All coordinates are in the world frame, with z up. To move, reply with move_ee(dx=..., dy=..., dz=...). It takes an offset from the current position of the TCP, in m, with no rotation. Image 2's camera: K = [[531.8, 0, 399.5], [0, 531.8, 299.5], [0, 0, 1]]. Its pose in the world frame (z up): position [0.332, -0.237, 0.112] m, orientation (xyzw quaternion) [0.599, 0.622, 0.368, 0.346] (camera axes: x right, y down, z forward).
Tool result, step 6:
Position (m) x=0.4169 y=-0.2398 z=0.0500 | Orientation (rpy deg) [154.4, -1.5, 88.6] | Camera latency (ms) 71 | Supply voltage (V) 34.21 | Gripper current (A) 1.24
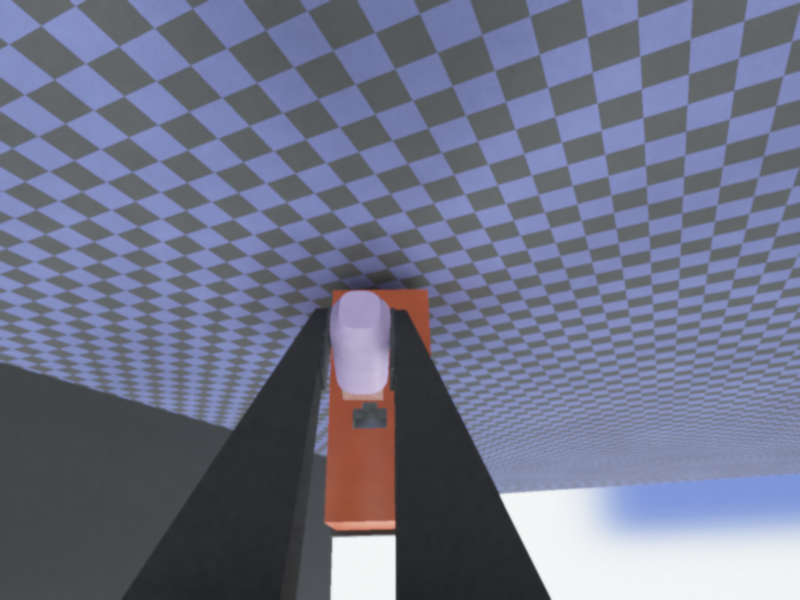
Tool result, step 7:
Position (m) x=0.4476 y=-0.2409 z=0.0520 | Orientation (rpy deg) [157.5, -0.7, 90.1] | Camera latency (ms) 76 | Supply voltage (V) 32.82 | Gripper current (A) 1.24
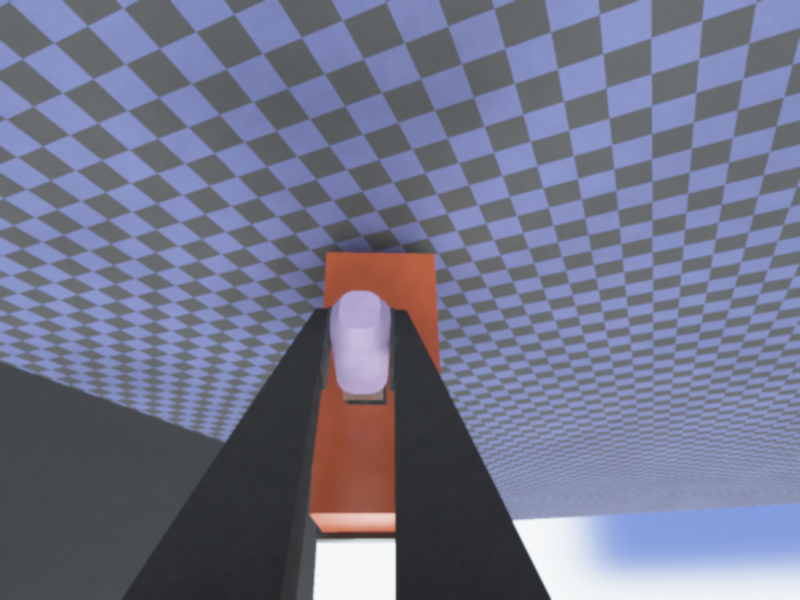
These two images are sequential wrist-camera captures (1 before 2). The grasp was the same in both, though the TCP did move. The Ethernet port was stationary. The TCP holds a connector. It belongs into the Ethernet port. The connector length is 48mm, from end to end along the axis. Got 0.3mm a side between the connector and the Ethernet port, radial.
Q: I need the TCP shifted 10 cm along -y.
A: move_ee(dx=0.0000, dy=-0.1000, dz=0.0000)

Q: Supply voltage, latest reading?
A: 32.82 V
